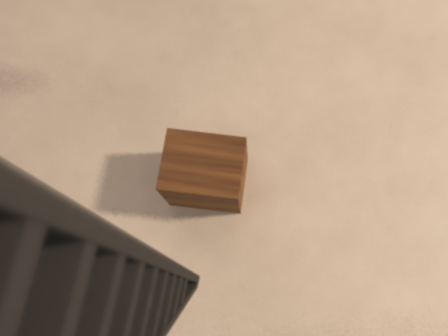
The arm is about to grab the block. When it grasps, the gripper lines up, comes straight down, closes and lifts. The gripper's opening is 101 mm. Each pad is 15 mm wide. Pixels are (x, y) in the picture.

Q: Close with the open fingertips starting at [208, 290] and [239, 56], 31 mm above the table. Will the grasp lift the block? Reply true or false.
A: false
